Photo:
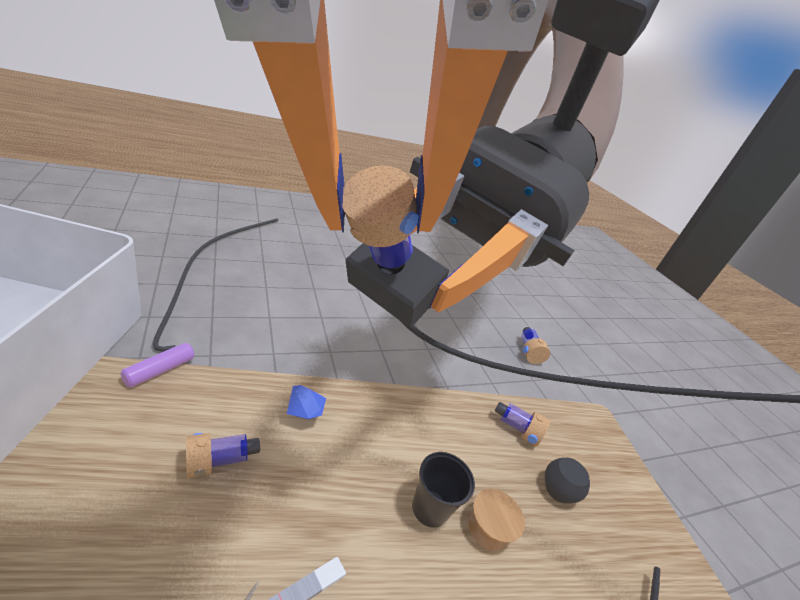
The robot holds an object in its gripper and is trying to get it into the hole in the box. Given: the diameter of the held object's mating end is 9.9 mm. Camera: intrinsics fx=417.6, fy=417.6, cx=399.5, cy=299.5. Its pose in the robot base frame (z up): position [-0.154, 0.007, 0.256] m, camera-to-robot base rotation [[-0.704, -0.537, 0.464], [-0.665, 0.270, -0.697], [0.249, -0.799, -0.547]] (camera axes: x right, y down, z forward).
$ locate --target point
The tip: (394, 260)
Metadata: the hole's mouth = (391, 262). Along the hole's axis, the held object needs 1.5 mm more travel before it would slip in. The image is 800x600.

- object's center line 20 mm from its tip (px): (387, 233)
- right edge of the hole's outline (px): (403, 263)
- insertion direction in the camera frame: [-0.05, 0.49, 0.87]
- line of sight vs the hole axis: 34°
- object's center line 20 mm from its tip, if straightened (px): (396, 230)
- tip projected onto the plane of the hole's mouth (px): (394, 262)
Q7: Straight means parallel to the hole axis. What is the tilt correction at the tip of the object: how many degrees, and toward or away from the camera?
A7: 3° toward the camera
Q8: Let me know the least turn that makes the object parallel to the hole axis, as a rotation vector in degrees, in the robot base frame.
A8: [9, -4, 4]
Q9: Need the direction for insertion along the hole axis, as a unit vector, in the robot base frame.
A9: [0.17, -0.44, -0.88]
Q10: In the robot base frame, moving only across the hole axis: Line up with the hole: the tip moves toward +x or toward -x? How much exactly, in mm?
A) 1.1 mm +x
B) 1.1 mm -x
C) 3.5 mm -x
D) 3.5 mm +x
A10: A
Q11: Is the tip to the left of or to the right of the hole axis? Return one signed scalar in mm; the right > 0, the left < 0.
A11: +1.6
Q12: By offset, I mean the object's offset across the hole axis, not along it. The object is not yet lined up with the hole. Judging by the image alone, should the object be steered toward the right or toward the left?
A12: Toward the left
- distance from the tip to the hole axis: 1.6 mm
